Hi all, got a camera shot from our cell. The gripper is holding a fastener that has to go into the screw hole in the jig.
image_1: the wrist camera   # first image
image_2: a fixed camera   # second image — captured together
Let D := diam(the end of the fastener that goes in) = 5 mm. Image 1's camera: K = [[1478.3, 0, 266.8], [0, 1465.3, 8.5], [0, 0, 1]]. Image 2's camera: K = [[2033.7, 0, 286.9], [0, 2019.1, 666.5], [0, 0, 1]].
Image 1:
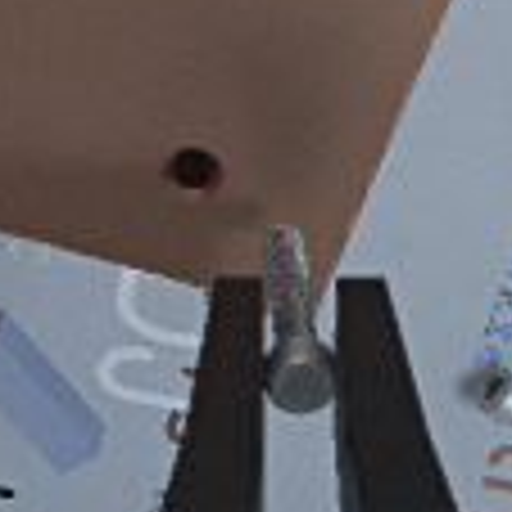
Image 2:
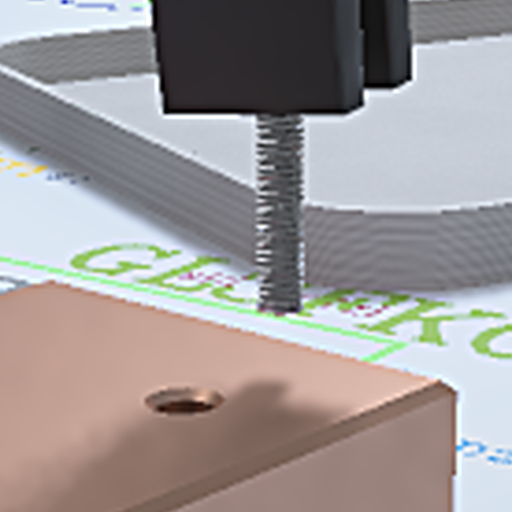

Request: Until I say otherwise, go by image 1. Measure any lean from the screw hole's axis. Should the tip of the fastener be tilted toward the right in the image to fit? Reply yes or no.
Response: yes

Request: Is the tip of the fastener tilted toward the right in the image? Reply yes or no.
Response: no

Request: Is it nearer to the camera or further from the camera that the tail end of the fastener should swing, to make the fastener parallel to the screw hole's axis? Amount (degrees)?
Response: Further, 1 degree

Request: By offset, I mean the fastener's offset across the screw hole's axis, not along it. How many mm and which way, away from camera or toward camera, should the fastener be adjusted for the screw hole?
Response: 5.3 mm toward the camera.

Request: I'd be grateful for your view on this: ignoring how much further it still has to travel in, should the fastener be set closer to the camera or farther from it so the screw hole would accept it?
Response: closer
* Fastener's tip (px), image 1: [281, 240]
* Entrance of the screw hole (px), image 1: [192, 173]
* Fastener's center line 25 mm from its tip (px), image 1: [299, 363]
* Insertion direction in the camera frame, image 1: [0.00, -0.41, 0.91]
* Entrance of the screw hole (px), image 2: [184, 400]
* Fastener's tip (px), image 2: [280, 310]
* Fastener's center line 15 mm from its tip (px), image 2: [279, 162]
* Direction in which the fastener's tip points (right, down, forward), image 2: [0.00, 0.92, 0.39]
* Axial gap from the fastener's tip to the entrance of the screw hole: 6.7 mm
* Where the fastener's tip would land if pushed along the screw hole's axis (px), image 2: [281, 373]
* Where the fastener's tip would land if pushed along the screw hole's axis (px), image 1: [281, 212]

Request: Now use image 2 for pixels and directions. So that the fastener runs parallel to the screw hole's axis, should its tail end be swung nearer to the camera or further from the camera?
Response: Nearer
